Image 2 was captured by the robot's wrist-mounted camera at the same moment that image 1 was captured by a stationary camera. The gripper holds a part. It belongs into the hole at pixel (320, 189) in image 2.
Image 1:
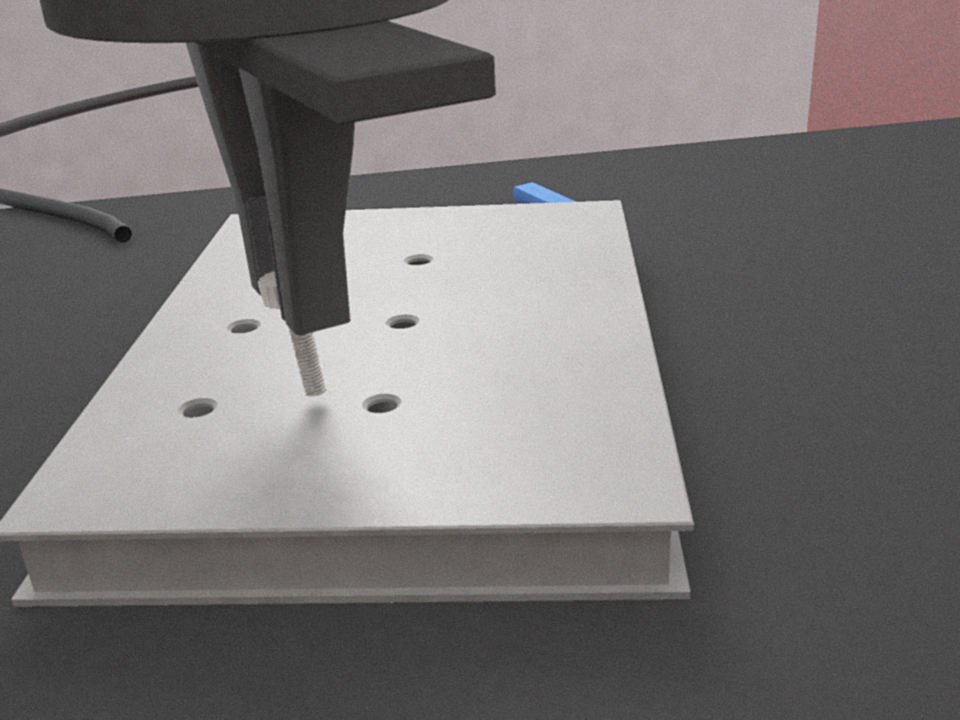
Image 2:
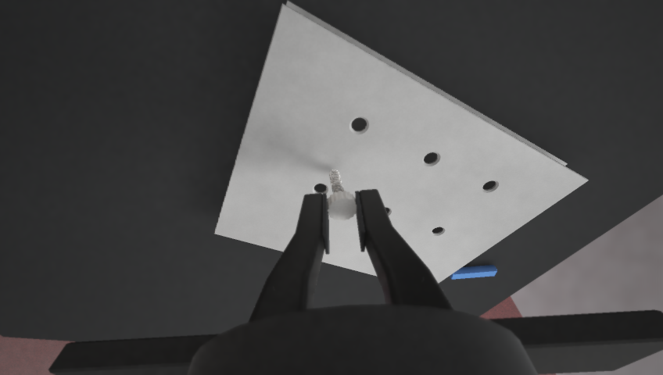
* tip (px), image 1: (316, 392)
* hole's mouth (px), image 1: (381, 403)
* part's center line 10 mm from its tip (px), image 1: (305, 349)
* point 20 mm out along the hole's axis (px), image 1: (371, 317)
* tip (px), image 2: (334, 173)
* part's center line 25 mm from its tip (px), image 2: (342, 207)
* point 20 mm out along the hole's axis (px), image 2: (319, 218)
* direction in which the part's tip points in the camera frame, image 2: [-0.12, -0.59, 0.80]
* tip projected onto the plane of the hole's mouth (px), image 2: (333, 170)
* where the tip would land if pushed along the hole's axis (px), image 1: (317, 402)

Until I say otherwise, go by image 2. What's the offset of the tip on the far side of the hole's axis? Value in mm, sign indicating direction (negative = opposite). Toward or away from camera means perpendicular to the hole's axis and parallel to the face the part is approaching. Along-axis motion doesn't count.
-12

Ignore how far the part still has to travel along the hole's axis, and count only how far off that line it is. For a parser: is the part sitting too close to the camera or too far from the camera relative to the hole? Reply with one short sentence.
It is too close to the camera.

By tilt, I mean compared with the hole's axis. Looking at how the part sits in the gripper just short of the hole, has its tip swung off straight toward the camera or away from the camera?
Its tip has swung 4° away from the camera.

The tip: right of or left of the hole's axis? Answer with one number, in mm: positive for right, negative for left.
7

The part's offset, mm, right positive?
7 mm

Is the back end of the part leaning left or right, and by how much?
Right, 6°
